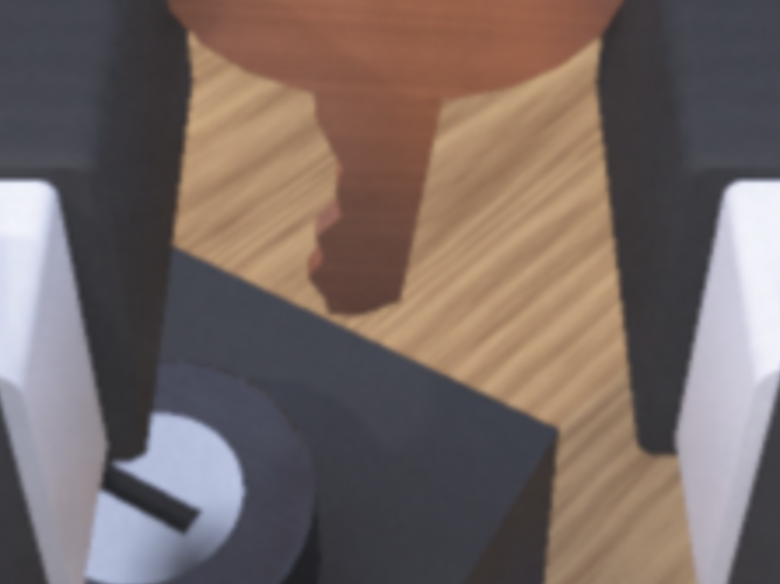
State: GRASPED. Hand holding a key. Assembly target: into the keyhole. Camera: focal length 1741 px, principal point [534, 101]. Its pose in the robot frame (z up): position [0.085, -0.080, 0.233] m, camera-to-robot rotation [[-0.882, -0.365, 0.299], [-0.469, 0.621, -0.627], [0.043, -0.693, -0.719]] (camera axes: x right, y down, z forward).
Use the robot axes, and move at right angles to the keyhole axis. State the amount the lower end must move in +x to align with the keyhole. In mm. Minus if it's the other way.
+3.6
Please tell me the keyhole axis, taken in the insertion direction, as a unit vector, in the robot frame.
[0.00, 0.00, -1.00]
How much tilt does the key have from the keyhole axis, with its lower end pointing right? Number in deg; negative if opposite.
-4
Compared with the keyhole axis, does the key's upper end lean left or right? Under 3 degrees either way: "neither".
right
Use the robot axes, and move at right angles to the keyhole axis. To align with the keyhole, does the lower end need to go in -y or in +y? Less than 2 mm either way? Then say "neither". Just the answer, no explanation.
+y
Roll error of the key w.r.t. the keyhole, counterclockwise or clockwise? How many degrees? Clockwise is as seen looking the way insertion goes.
31 degrees counterclockwise
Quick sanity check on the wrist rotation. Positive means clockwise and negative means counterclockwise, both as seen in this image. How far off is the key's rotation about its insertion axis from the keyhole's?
-31°
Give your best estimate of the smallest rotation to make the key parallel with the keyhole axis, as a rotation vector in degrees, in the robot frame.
[7, 11, 0]
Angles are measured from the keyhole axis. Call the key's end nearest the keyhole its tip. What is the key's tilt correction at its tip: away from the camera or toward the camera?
The tip needs 12° toward the camera.
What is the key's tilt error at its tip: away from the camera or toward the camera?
The tip is off by 12° away from the camera.
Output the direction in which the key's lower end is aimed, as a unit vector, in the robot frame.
[0.19, -0.12, -0.97]
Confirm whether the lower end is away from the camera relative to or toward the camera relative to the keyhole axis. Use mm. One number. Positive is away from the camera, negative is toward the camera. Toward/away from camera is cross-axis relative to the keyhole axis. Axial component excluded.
+14.6
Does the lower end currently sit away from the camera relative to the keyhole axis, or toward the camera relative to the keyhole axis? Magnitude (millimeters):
14.6 mm away
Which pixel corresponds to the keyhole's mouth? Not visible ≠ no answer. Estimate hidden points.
[143, 497]
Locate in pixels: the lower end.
[344, 305]
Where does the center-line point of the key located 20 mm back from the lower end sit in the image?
[362, 184]
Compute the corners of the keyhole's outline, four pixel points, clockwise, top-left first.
[104, 459], [203, 511], [184, 535], [84, 482]
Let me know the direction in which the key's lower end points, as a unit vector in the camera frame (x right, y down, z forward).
[-0.16, 0.53, 0.83]
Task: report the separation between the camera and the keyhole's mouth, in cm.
13.7 cm
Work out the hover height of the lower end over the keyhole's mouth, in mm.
0.5
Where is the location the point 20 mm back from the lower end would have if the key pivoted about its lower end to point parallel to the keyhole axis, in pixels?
[335, 140]
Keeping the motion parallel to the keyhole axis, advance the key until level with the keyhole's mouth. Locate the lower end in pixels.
[345, 308]
